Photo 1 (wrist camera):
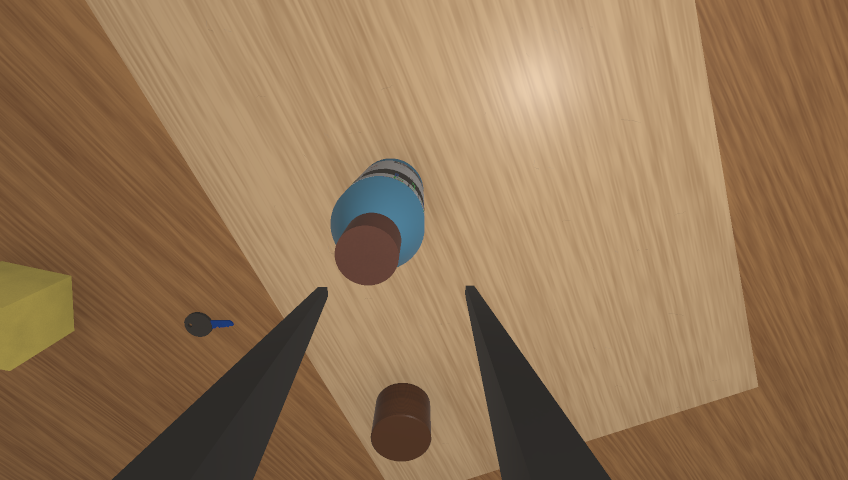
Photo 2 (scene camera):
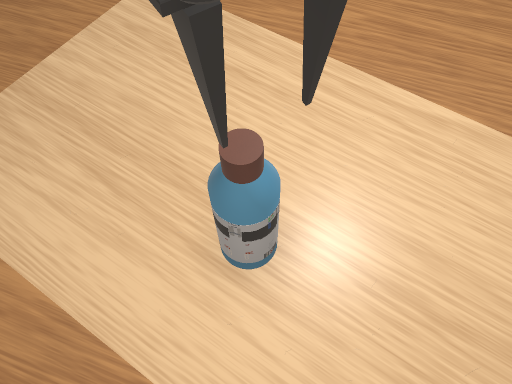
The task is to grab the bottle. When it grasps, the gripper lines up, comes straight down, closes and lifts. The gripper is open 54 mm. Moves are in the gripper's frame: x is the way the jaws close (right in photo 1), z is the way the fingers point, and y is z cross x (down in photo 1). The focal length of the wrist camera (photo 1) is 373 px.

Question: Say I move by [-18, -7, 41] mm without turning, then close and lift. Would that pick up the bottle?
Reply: Yes
